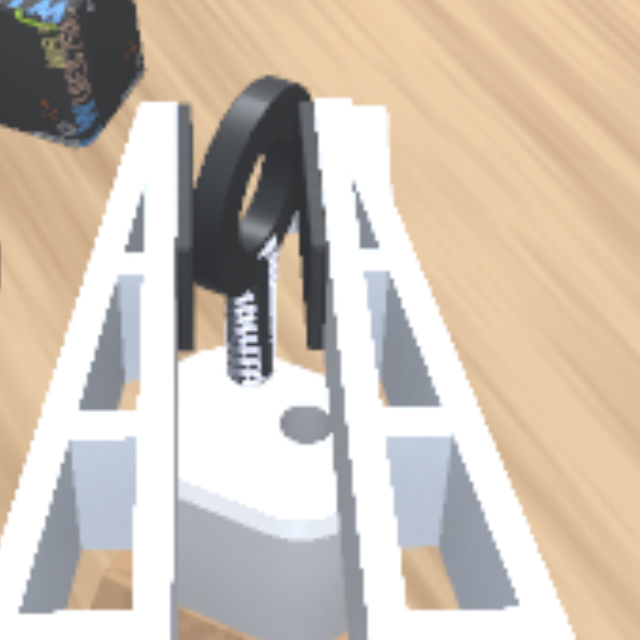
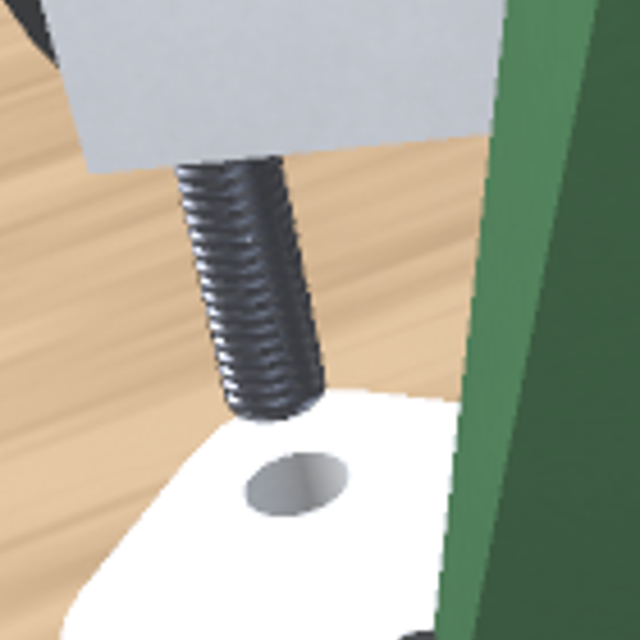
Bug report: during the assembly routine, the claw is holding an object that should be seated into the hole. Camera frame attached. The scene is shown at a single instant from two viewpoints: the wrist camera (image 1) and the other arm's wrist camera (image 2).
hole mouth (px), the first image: [305, 424]
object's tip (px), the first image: [249, 369]
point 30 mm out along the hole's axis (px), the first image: [313, 243]
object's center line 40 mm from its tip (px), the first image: [253, 104]
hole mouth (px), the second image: [296, 484]
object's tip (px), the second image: [276, 395]
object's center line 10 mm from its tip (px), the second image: [244, 240]
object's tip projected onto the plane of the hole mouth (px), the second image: [313, 548]
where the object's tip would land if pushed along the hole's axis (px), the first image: [249, 430]
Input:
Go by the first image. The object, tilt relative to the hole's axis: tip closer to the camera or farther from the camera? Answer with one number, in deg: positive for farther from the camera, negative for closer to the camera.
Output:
1
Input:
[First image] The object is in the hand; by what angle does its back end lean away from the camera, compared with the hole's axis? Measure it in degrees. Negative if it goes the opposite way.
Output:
-1
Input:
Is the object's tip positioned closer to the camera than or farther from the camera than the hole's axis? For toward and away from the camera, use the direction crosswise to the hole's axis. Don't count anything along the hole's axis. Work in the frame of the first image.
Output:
closer
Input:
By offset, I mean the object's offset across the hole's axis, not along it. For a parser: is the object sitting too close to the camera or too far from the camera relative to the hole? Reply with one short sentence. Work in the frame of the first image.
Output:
It is too close to the camera.
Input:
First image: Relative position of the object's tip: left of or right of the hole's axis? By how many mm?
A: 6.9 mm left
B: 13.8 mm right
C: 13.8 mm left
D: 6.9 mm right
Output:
A
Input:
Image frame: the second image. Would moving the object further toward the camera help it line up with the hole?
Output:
No
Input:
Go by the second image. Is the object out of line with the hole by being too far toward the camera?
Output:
Yes
